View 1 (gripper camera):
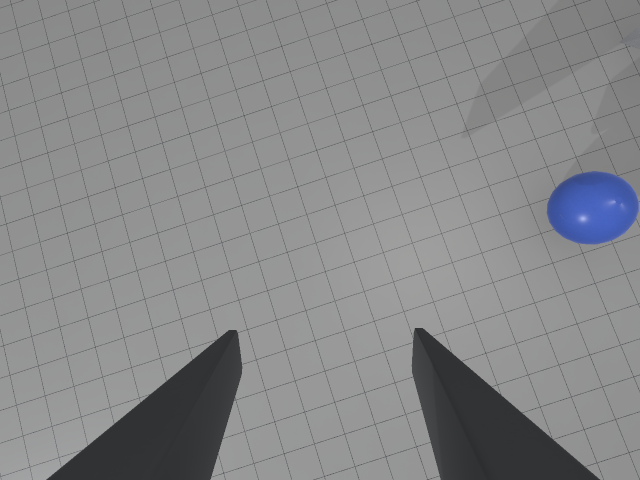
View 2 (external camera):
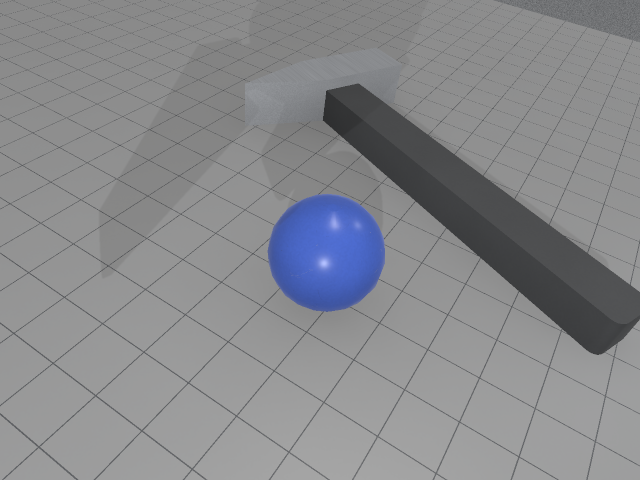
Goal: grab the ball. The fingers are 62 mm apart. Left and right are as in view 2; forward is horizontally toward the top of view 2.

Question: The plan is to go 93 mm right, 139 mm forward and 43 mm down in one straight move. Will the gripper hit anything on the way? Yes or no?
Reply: No
